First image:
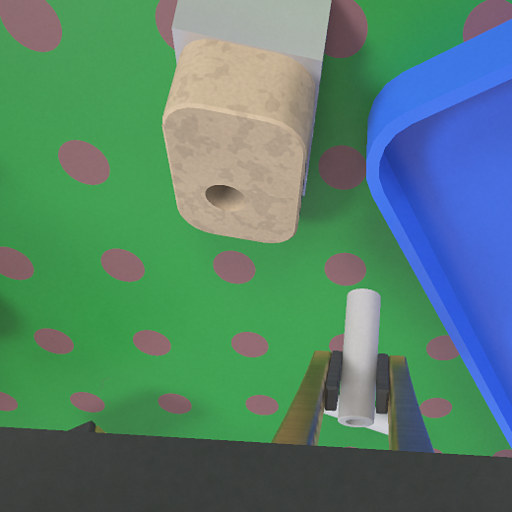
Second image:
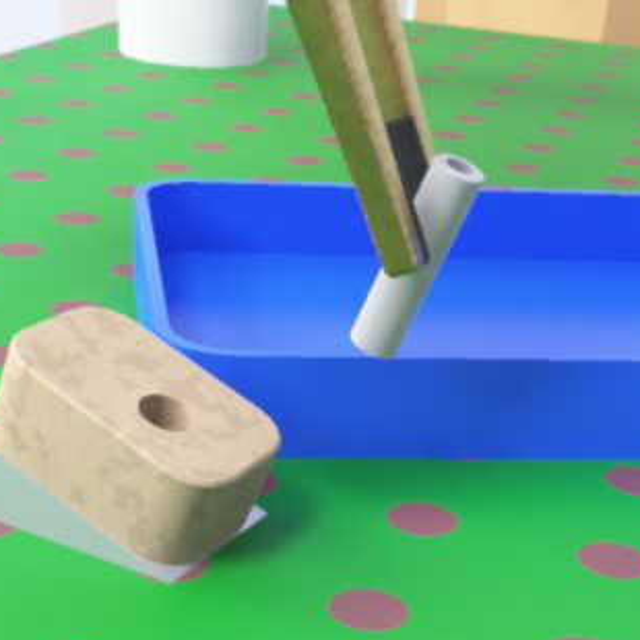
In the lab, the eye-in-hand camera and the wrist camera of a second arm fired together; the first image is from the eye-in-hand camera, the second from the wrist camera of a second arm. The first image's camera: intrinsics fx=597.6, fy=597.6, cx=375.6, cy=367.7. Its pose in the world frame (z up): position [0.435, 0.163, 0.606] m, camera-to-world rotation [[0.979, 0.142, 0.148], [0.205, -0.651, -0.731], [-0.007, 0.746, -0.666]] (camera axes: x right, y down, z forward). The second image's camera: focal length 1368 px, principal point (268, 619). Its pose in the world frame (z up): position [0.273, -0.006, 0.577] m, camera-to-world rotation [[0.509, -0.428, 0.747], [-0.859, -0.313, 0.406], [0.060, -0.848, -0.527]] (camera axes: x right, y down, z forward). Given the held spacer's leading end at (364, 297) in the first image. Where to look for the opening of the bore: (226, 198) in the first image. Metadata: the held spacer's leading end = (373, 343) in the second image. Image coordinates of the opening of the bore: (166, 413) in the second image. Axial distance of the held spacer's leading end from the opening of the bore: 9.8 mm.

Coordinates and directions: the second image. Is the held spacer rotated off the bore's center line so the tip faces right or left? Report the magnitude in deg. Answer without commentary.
0°
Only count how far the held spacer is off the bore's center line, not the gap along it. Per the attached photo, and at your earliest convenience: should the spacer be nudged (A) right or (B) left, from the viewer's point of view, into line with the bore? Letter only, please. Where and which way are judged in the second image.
B
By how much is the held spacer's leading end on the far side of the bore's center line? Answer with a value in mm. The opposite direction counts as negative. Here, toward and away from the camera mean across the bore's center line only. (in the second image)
25
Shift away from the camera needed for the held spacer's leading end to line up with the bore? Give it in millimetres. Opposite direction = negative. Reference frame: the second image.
-25
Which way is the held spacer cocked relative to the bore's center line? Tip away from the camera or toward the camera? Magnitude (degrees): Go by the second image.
Toward, 2°
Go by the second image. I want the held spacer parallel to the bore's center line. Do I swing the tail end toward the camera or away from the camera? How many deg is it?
Toward, 2°
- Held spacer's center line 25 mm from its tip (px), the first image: (356, 404)
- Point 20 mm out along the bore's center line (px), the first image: (207, 285)
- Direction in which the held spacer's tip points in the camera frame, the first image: [0.05, -0.93, 0.38]
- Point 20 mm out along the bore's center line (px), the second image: (213, 290)
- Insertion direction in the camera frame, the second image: [-0.35, 0.69, 0.63]
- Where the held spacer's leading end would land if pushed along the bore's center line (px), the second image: (347, 396)
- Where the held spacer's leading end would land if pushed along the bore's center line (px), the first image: (367, 259)
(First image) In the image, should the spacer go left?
Yes
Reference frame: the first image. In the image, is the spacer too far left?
No
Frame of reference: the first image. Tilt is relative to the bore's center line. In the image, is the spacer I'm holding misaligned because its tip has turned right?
No
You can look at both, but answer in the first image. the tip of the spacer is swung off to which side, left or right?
left
